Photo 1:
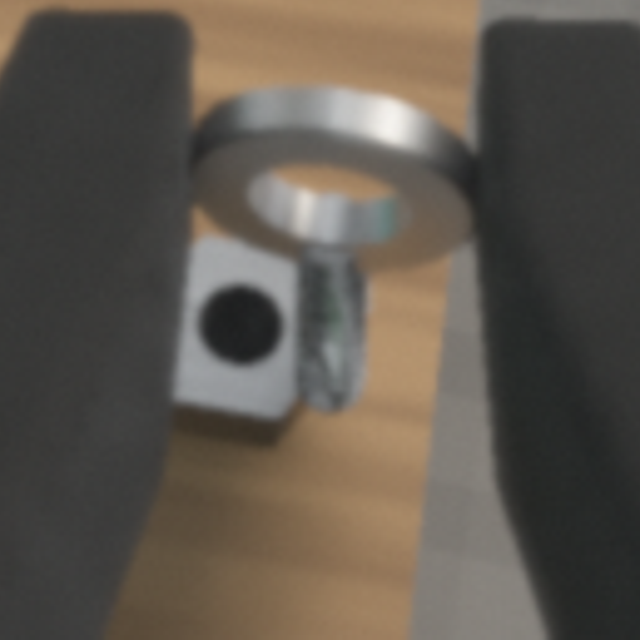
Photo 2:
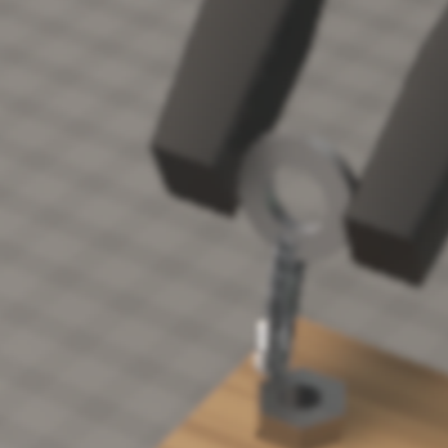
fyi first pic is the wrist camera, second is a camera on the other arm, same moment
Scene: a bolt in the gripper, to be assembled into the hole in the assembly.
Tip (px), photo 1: (330, 381)
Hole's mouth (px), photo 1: (240, 324)
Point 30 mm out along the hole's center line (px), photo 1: (293, 29)
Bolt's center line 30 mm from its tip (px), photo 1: (334, 117)
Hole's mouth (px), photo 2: (301, 397)
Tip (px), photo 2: (272, 367)
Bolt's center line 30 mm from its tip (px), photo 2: (309, 141)
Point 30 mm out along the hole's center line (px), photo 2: (308, 169)
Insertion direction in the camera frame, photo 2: [-0.02, 0.67, 0.74]
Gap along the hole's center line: 0.4 mm
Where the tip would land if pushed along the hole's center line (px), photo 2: (272, 370)
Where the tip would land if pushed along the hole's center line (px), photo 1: (329, 383)
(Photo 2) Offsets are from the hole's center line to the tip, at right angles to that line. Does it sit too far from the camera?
Yes.
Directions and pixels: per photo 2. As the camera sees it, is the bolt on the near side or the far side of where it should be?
the far side
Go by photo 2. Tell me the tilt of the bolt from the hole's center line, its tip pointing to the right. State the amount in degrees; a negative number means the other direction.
-7
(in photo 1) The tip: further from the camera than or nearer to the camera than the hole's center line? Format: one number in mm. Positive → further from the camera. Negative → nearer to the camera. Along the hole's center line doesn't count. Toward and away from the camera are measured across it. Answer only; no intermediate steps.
-2.3
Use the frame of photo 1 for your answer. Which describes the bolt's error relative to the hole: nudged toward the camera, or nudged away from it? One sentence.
It's nudged toward the camera.
